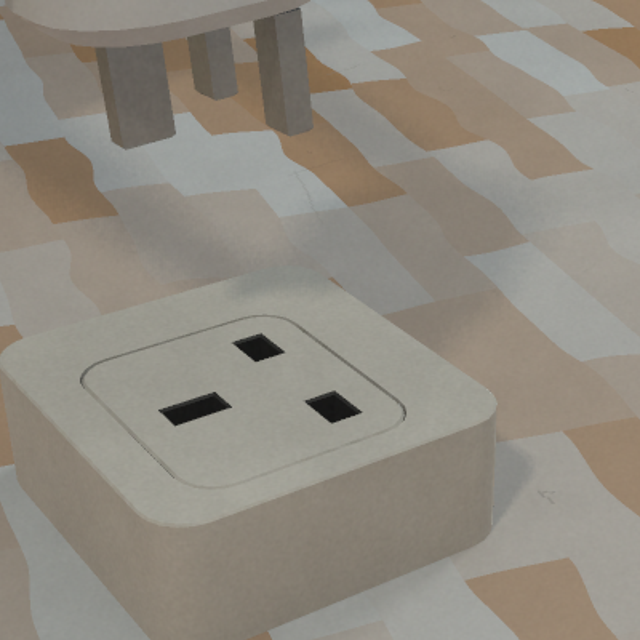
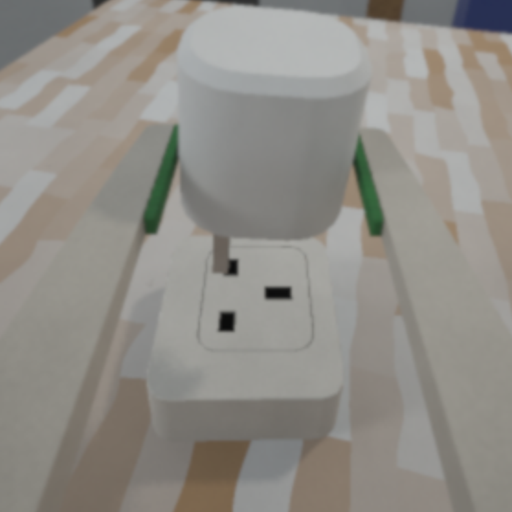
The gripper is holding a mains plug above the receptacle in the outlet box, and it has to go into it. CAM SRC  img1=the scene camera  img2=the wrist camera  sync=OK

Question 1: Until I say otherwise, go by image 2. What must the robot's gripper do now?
Tilt the mains plug's top 2.5° to the left and 3.9° further from the camera, pivoting on its tip. Move the mains plug 10 mm further from the camera. Then push it straight in.
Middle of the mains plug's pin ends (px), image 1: x=192, y=127
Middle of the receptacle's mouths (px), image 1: x=239, y=394
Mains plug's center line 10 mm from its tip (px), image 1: x=182, y=56
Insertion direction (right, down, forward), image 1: [0.01, 0.83, 0.56]
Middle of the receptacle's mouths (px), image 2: x=256, y=292
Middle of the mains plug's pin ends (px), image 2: x=257, y=234
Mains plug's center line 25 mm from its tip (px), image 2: x=263, y=169
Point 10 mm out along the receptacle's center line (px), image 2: x=257, y=272
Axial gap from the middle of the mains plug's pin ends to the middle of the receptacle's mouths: 38 mm
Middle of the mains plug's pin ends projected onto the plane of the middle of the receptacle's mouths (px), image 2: x=254, y=319
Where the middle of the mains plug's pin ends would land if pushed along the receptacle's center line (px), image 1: x=211, y=365
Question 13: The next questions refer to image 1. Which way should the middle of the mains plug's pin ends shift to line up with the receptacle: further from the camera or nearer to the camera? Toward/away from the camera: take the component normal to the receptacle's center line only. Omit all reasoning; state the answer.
Nearer
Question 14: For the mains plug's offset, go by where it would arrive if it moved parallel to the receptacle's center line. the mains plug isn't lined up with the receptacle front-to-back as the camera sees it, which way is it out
back, away from the camera
